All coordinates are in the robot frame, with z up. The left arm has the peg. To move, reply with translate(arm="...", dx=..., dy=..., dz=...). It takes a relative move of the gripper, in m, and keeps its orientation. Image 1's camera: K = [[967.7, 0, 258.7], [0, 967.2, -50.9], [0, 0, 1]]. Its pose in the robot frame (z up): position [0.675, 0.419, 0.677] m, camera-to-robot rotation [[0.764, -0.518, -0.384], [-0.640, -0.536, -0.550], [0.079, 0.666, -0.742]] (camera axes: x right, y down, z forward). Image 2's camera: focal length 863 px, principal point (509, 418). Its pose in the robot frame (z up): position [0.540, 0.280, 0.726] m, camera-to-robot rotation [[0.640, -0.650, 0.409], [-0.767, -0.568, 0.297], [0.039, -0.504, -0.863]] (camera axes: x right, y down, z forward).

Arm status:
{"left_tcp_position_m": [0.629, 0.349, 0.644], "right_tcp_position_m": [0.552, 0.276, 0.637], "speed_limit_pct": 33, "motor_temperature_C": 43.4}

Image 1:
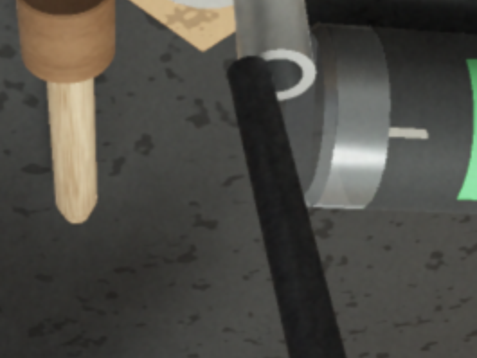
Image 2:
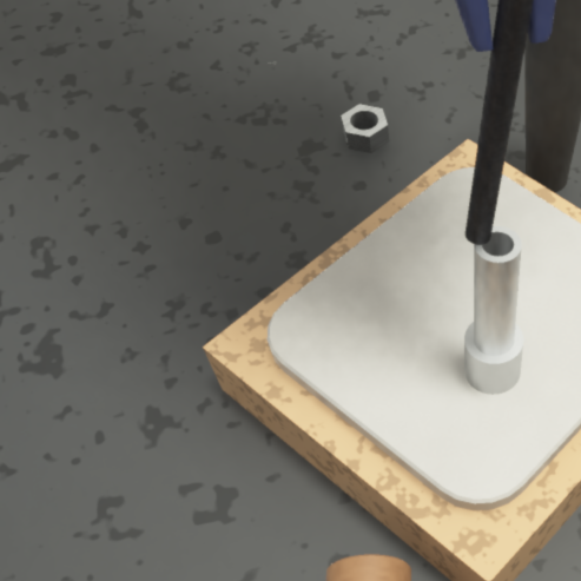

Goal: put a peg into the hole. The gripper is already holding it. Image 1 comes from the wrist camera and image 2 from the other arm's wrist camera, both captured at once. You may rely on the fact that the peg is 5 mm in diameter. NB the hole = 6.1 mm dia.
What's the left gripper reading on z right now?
0.644 m

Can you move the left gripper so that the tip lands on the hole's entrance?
translate(arm="left", dx=0.001, dy=-0.004, dz=0.000)

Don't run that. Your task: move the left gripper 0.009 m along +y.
translate(arm="left", dx=0.000, dy=0.009, dz=0.000)
